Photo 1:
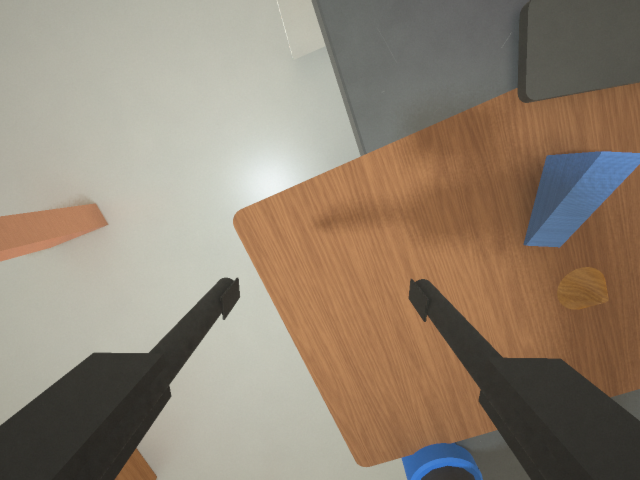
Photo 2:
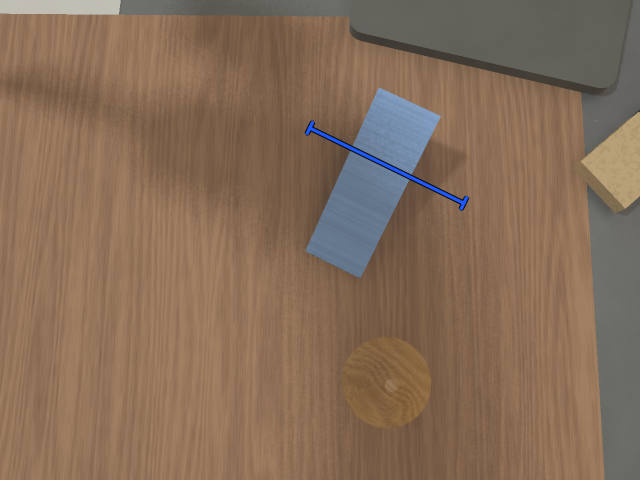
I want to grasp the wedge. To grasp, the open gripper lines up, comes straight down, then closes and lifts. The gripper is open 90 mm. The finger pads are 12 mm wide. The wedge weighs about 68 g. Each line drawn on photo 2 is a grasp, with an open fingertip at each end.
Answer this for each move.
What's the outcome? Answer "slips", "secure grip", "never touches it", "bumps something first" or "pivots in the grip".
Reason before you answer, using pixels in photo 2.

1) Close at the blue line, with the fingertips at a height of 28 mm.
Open fingertips: (309, 128) and (463, 203)
Way in: clear.
The fingers overlap it by 8 mm from their tips.
Width at the pads: 33 mm
Once gripped, the pads press on it head-on.
Weight: about 68 g
Center of mass: (378, 171), 2 mm horizontally from the middle of where it's gripped
The pads can hold that.
Answer: secure grip
